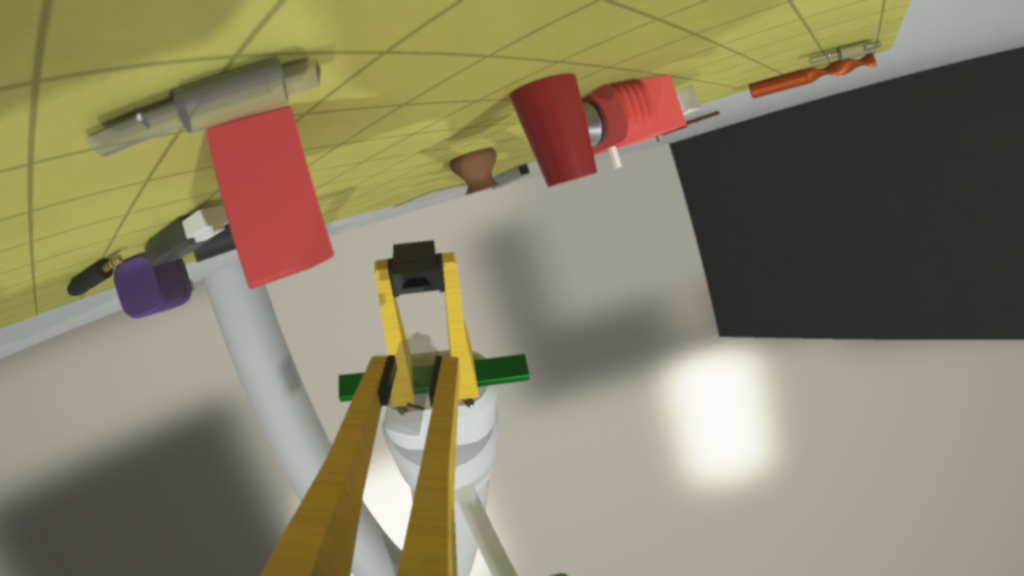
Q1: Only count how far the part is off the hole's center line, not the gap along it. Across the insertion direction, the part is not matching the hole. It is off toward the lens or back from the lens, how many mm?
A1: Back from the lens, 11.6 mm.

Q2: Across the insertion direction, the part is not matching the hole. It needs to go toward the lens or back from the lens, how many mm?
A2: Toward the lens, 11.6 mm.

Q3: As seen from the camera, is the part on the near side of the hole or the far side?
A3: far

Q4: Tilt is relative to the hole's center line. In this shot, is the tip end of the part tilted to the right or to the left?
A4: It's tilted to the right.

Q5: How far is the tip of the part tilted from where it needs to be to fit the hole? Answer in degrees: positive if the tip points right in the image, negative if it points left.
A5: +11°

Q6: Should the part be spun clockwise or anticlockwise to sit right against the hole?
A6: anticlockwise

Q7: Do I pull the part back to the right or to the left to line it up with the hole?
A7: left

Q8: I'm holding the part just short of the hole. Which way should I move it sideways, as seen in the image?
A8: Left.
